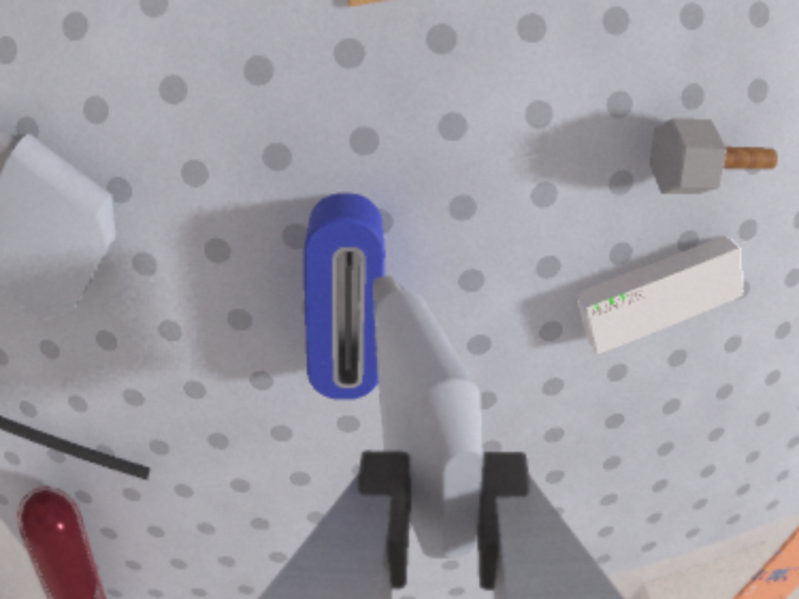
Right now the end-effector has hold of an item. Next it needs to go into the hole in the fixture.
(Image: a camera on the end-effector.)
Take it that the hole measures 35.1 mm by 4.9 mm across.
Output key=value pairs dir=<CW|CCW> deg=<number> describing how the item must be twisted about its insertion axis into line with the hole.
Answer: dir=CW deg=4
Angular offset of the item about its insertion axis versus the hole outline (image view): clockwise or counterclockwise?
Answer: counterclockwise
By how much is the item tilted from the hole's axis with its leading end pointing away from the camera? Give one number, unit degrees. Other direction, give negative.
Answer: 0
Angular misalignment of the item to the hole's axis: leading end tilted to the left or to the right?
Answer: Left
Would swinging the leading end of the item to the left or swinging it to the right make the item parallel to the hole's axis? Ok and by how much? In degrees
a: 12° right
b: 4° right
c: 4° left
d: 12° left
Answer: a
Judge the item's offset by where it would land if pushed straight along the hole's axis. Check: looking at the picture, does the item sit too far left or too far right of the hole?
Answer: Too far right
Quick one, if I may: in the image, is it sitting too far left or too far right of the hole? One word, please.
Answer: right
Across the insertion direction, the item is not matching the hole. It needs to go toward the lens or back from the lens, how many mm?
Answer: Back from the lens, 2 mm.
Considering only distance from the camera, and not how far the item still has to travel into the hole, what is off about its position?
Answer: It is too close to the camera
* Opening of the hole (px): (348, 322)
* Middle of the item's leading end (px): (387, 351)
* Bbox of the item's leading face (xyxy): [372, 275, 400, 415]
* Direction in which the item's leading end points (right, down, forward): [-0.34, -0.43, 0.84]
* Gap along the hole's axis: 14 mm
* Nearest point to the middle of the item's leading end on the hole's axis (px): (347, 359)
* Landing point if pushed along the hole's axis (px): (384, 314)
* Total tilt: 12°
